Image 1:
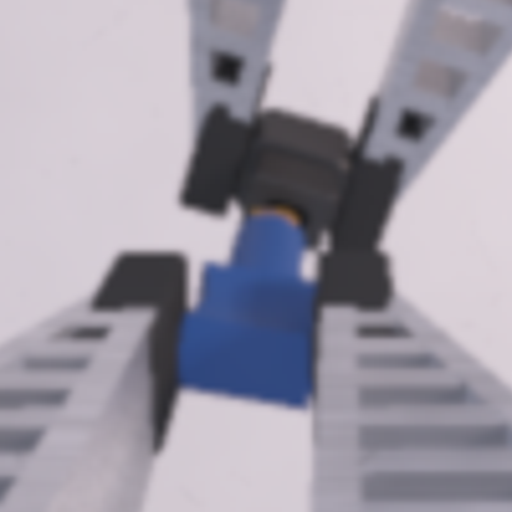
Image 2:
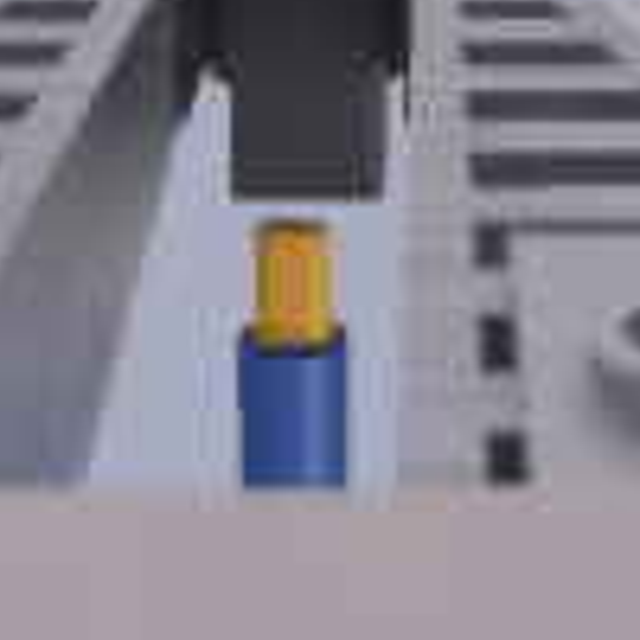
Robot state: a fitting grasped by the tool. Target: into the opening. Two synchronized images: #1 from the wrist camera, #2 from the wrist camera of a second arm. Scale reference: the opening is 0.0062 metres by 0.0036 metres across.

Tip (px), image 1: (273, 222)
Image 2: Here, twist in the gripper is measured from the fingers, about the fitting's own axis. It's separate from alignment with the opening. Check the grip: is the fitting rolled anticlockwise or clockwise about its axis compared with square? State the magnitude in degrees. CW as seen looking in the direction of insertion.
Can't tell exactly from this view: probably between 25 degrees clockwise and 4 degrees anticlockwise. A closer look or another angle would help.
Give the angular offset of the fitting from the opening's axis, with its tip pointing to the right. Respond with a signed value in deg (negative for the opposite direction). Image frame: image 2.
1
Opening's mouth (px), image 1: (286, 215)
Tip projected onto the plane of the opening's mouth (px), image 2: (291, 180)
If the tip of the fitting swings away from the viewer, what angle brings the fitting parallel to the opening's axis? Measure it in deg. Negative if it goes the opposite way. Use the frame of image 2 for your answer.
-6
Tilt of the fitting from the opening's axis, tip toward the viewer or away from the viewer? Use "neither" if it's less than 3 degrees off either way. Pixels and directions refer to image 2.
Away
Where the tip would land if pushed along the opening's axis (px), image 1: (275, 210)
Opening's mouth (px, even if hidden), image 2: (311, 179)
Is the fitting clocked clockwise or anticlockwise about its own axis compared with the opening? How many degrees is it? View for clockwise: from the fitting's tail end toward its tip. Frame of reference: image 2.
Unclear from this view: somewhere between 6 degrees clockwise and 23 degrees anticlockwise. A closer look or another angle would help.
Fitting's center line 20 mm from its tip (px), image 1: (263, 277)
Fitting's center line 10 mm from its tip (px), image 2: (293, 354)
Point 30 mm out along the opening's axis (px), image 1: (264, 327)
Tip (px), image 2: (292, 226)
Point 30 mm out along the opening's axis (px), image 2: (317, 533)
